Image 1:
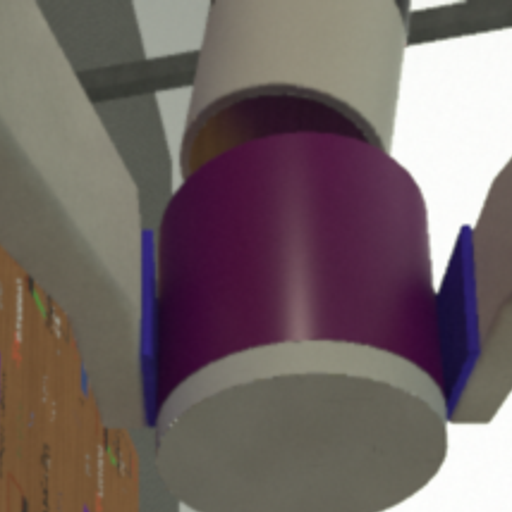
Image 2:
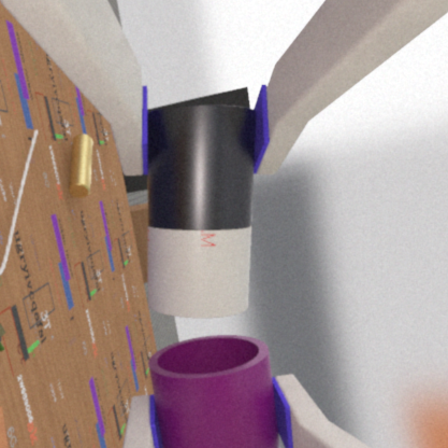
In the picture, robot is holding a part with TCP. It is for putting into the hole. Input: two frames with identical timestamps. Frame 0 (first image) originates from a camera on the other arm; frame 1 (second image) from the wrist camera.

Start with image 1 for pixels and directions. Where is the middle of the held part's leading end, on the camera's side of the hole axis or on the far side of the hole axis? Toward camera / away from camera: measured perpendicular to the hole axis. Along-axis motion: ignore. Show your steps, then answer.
Image 1: leading end at (282, 174), hole at (291, 241)
Image 2: leading end at (197, 305), hole at (207, 354)
Let g be the gap along the axis, d the offset away from image 1's camera, and s the offset to the right in image 1
s ≈ -1.1 mm
In image 1 it looks 9.9 mm out along the axis: 0.74 g - 0.67 d = 9.9
In image 2 it looks 16.4 mm out along the axis: 0.94 g + 0.34 d - 0.02 s = 16.4
Solving: g = 16.3 mm, d = 3.2 mm
Answer: Far side
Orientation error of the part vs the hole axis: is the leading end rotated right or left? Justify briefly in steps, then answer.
Leading end at (282, 174)
30 mm back along its center line: (306, 32)
If it were straight, that would be at (277, 33)
The difference has a component of 29.3 px right
At about 6.1 px/mm, that's 29.3 / 6.1 = 4.8 mm
Its back end leans asin(4.8 / 30) = 9° that way, so its leading end points left
Answer: Left
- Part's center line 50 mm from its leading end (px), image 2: (200, 149)
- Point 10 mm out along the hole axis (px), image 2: (203, 325)
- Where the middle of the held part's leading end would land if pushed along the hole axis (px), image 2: (204, 351)
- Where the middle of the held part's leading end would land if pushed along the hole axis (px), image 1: (285, 257)
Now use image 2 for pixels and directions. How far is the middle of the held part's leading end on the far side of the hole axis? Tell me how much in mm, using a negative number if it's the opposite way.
3.3
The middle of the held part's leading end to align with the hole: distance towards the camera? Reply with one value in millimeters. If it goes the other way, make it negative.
3.3
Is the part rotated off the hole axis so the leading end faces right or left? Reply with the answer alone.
Left
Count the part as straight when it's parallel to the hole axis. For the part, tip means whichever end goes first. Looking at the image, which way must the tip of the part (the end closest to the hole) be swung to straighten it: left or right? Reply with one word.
right
